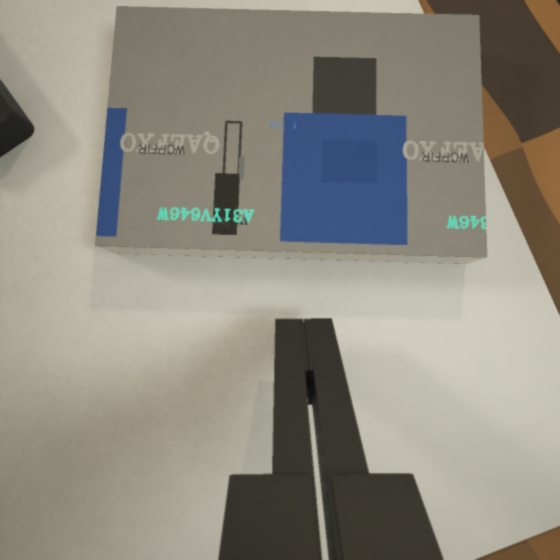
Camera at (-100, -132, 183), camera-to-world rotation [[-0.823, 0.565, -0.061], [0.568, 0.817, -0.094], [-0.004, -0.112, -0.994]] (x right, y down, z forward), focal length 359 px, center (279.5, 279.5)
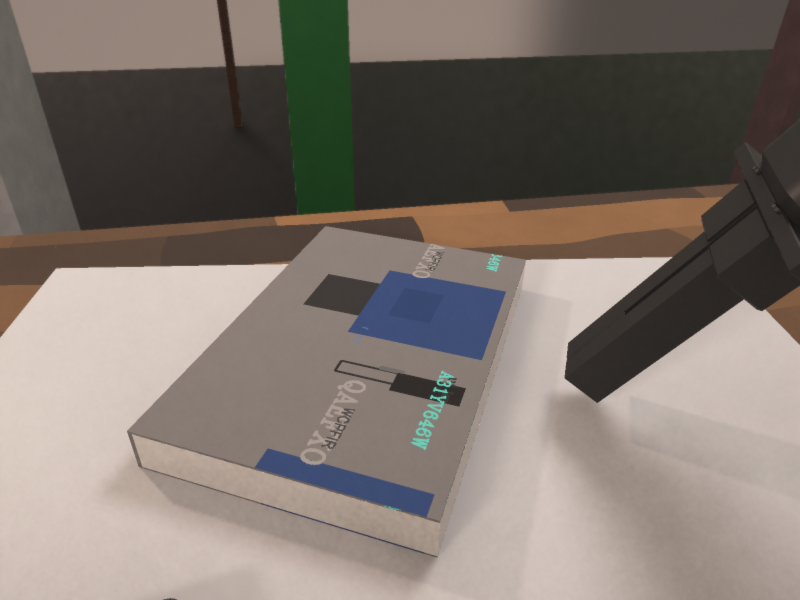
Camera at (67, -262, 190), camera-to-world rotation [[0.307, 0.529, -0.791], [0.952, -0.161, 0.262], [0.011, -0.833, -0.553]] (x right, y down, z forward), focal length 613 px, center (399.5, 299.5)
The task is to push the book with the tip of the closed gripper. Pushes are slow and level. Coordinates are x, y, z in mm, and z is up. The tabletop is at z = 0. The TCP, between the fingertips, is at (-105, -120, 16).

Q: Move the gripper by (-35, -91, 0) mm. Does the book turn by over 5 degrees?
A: Yes.

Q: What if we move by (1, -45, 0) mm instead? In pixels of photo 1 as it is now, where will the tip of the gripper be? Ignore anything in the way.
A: (247, 256)

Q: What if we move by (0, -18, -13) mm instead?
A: (280, 303)
